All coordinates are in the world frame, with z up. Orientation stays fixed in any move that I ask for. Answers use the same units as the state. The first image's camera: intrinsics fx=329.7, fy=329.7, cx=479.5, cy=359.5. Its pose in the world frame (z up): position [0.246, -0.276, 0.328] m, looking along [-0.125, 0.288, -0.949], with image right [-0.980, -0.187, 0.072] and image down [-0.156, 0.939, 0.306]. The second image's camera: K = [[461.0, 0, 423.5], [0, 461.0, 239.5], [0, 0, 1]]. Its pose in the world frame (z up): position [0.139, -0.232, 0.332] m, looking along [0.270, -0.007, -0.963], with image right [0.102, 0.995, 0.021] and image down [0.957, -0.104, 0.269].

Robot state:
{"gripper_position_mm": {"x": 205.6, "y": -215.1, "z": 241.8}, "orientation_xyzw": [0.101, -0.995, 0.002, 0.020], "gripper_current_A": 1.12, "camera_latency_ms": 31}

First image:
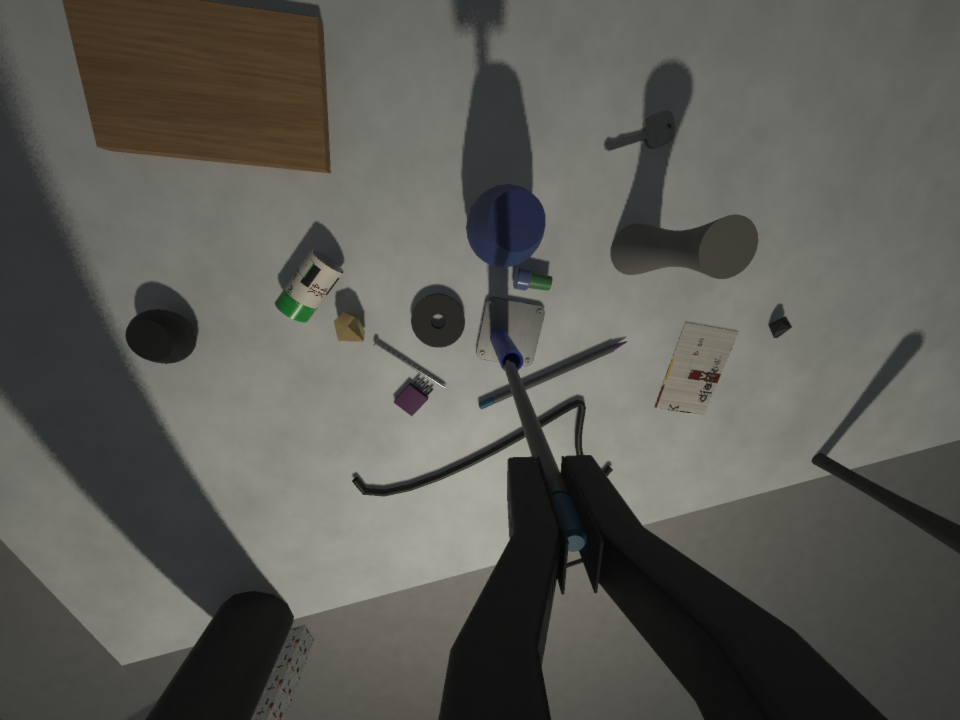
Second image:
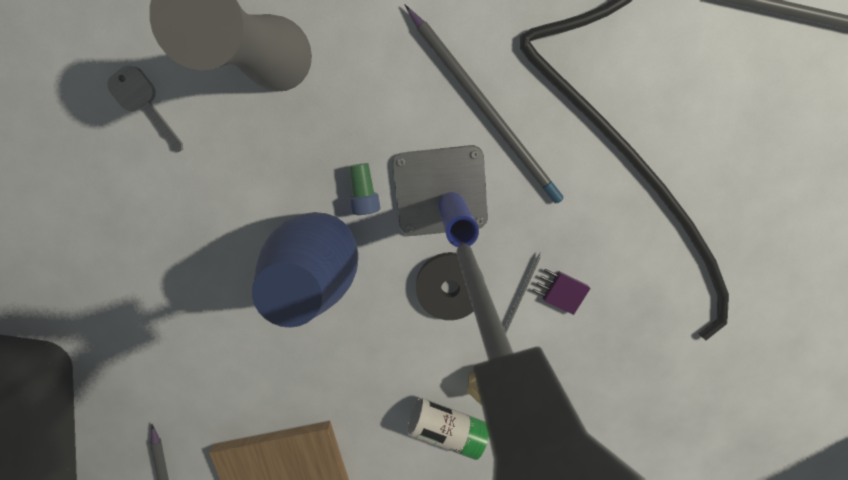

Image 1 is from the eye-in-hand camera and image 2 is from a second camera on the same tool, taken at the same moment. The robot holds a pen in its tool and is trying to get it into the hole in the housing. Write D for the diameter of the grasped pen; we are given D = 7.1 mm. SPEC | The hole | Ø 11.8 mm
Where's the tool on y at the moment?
-215.1
